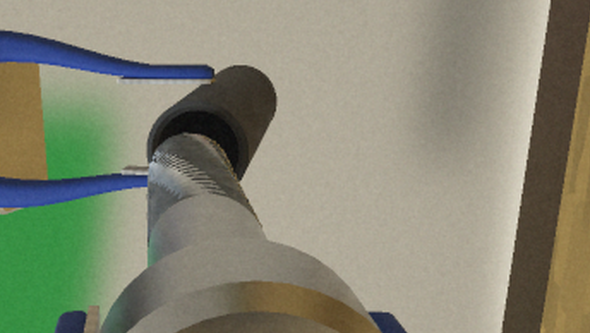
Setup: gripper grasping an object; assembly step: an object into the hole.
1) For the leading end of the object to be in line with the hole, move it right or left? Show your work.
Tip at [188, 172], hole at [196, 152]
Gap along the axis ≈ 4.7 mm
Pushed straight in, it lands at [192, 167]
Its miss has a component of 4.2 px left
Scale that way ≈ 4.0 px/mm
Offset = 4.2 / 4.0 = 1.0 mm
Answer: right
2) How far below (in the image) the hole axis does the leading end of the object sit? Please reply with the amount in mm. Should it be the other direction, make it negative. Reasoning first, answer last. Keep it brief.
Tip at [188, 172], hole at [196, 152]
Gap along the axis ≈ 4.7 mm
Pushed straight in, it lands at [192, 167]
Its miss has a component of 15.2 px down in the image
Scale that way ≈ 3.98 px/mm
Offset = 15.2 / 3.98 = 3.8 mm
Answer: +3.8
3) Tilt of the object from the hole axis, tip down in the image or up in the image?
down
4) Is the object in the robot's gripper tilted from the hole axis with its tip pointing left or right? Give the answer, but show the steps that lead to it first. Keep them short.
Tip at [188, 172]
50 mm back along its center line: [203, 237]
If it were straight, that would be at [132, 242]
The difference has a component of 69.4 px right
At about 5.58 px/mm, that's 69.4 / 5.58 = 12.4 mm
Its back end leans asin(12.4 / 50) = 14° that way, so its tip points left
Answer: left
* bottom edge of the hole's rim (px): [195, 192]
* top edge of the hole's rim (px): [197, 111]
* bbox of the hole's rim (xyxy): [156, 111, 238, 192]
